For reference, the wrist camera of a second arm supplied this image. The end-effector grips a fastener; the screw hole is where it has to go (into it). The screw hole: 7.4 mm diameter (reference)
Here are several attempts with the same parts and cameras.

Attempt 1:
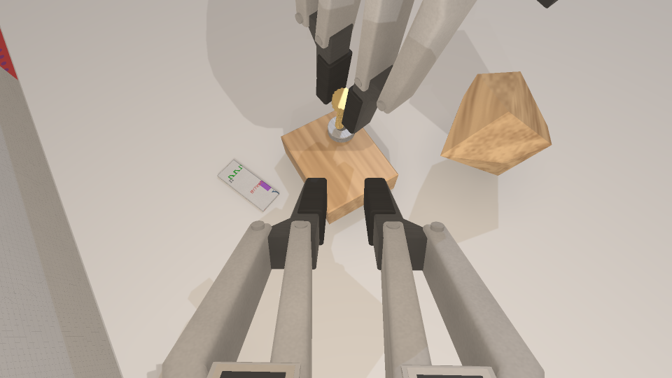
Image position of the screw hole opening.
[341, 126]

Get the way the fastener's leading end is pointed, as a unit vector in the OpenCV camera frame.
[-0.08, 0.27, 0.96]

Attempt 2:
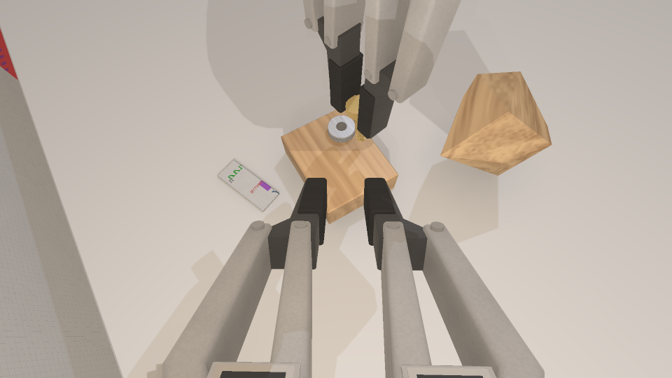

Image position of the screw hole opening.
[341, 126]

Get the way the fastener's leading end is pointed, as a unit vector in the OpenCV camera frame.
[0.13, 0.45, 0.88]

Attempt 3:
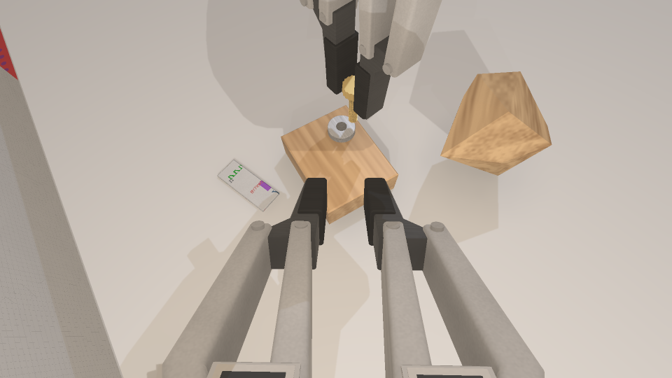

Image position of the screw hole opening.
[341, 126]

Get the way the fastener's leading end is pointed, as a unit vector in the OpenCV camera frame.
[0.02, 0.40, 0.92]
